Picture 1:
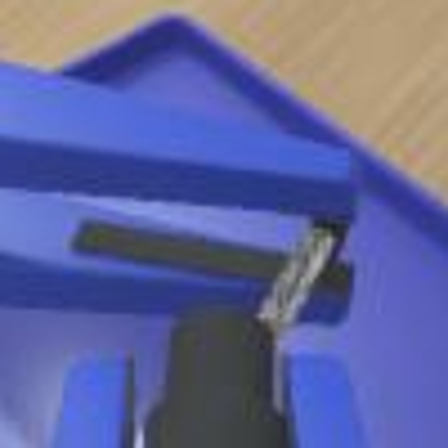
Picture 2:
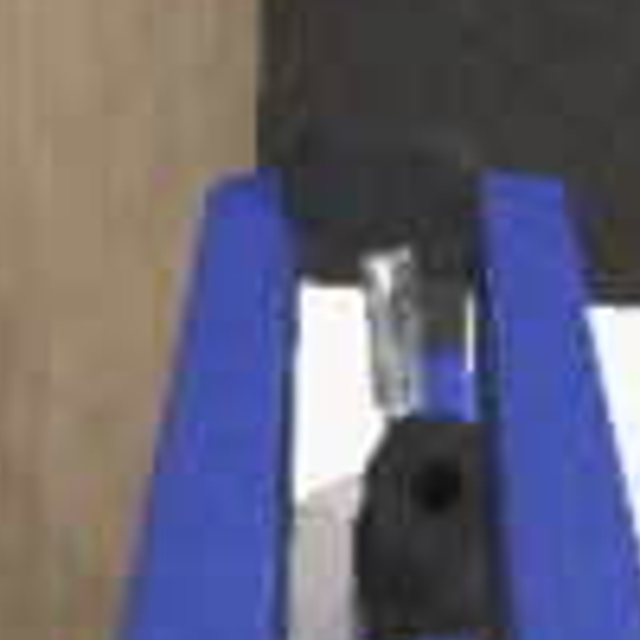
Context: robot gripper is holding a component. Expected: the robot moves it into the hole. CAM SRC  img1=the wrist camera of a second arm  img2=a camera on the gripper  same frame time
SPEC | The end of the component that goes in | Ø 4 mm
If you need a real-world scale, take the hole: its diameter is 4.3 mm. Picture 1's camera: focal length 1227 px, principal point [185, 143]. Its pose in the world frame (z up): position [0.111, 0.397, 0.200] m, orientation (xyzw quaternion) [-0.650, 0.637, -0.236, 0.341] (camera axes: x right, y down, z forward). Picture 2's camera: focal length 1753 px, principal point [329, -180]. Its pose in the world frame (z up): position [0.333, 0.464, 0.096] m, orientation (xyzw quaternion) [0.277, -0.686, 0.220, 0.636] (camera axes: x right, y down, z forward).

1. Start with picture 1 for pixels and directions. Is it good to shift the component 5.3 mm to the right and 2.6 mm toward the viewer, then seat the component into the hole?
No. That move goes the wrong way. Swing the component's back end 21° to the left, pivoting on its tip. Move the component 5.3 mm to the left and 2.6 mm toward the viewer. Then slide it straight in.
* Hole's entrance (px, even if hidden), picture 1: [222, 339]
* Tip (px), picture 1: [270, 327]
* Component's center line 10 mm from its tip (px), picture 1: [301, 269]
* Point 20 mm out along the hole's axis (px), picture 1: [230, 215]
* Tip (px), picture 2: [397, 397]
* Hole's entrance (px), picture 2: [436, 486]
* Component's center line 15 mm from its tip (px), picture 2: [387, 249]
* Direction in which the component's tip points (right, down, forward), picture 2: [0.07, 0.88, 0.47]
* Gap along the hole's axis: 4.4 mm
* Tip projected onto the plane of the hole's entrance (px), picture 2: [399, 420]
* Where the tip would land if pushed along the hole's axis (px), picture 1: [270, 357]
